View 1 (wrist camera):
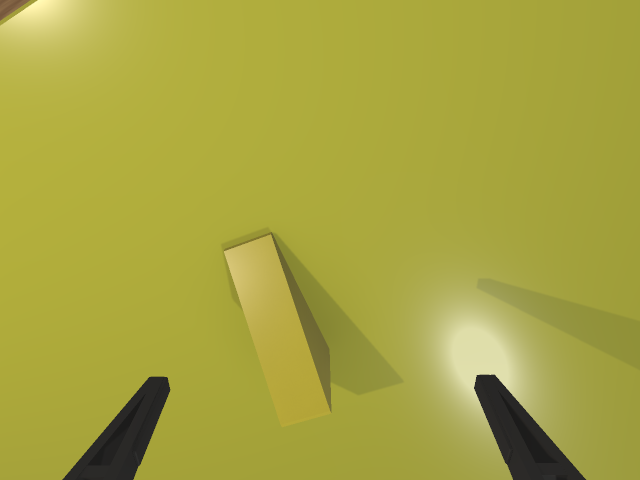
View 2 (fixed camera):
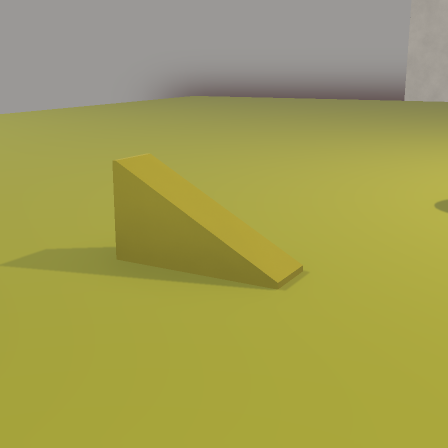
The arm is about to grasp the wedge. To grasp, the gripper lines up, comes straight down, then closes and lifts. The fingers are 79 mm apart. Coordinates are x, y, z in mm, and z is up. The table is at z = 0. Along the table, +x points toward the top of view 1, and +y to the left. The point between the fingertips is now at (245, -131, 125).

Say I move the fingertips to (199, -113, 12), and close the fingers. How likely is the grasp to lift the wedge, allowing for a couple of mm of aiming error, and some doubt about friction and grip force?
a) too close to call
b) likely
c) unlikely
a
